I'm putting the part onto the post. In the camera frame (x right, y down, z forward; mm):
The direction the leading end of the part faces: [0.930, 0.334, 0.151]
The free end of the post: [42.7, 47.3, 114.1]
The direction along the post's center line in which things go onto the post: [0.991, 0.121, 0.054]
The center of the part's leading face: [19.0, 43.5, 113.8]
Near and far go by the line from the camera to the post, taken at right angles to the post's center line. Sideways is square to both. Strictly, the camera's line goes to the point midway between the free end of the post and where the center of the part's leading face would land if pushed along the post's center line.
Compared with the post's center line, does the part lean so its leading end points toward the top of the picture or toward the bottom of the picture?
Down
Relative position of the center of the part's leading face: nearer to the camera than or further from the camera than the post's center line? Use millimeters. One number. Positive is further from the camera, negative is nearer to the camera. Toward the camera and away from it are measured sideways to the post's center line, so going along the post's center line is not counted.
1
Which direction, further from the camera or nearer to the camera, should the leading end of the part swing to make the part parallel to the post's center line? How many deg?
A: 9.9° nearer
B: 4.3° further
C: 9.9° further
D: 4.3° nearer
A
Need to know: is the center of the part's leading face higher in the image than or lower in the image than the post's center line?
Higher
